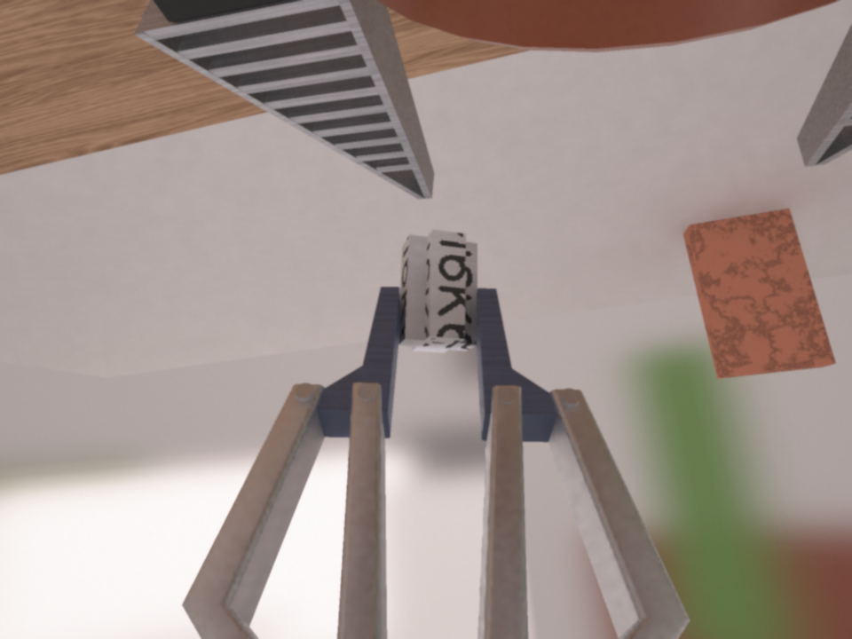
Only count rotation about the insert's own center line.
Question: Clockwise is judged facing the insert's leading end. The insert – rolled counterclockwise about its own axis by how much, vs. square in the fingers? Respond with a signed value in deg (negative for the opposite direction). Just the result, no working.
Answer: 15
